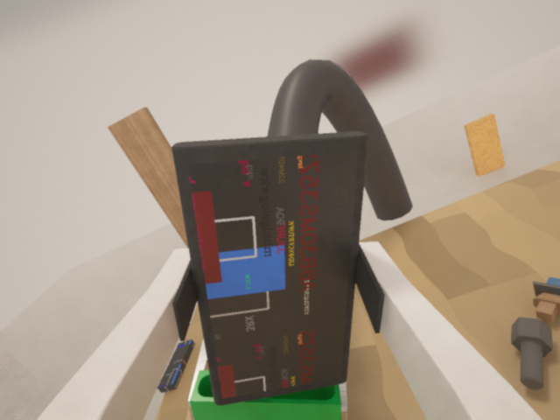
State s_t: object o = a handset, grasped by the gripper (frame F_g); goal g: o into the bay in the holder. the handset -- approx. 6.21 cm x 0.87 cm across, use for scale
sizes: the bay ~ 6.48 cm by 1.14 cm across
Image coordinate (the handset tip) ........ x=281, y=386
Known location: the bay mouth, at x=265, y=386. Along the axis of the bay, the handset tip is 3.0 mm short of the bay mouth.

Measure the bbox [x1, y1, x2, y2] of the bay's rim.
[198, 374, 334, 399]

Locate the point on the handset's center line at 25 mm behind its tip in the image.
x=280, y=347

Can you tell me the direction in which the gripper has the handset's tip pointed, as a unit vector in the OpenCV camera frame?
[0.03, 0.91, 0.41]

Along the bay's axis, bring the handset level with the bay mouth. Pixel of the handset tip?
x=282, y=390

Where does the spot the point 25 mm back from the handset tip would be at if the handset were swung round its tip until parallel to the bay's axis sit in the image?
x=279, y=348

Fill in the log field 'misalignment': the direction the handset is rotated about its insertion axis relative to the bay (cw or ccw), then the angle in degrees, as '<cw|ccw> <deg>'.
ccw 13

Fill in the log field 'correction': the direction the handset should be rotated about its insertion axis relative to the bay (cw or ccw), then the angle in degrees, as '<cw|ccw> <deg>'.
cw 13

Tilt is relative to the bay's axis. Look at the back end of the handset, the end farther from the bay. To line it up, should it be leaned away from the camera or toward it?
Toward it

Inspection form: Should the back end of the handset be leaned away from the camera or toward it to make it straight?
The back end should be leaned 2° toward the camera.

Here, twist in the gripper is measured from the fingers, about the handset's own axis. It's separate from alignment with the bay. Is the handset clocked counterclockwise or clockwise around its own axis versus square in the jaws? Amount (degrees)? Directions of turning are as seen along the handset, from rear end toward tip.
8° counterclockwise

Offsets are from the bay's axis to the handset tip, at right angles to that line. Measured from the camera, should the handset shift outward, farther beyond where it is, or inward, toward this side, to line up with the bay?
Outward

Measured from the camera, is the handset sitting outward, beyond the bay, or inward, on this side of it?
Inward
